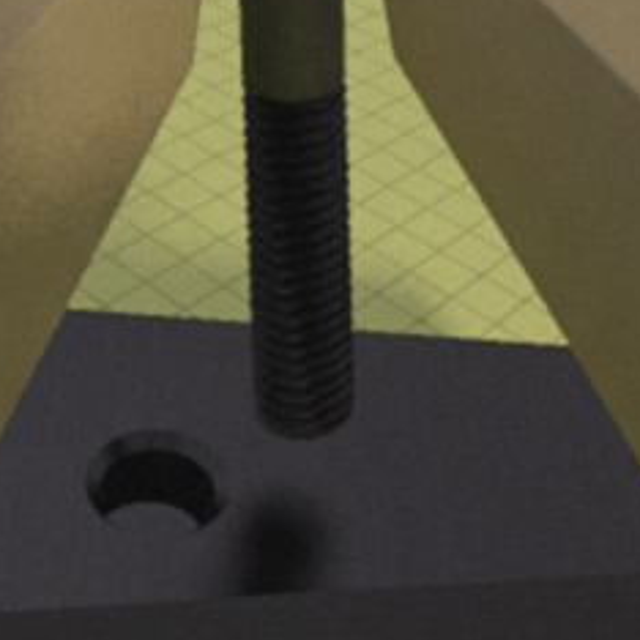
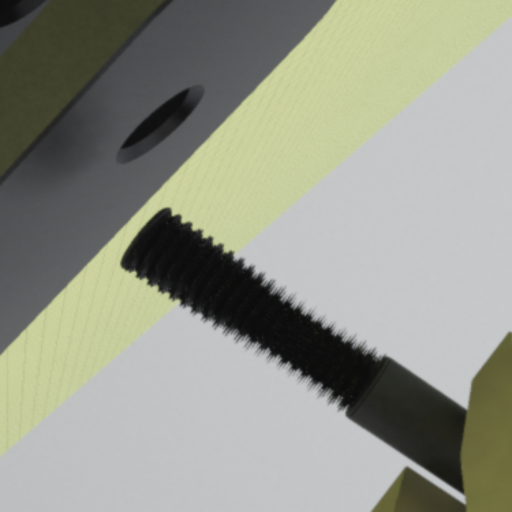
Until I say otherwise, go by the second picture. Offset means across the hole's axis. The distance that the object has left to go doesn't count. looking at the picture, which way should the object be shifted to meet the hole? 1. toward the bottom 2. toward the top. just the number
2

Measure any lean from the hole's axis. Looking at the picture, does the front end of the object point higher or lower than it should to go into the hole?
lower

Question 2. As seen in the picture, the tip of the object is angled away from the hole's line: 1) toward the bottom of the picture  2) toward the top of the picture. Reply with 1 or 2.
1

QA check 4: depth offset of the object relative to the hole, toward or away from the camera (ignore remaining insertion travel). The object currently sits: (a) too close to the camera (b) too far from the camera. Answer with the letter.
b

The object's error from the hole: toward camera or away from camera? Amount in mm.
Away from camera, 7.1 mm.
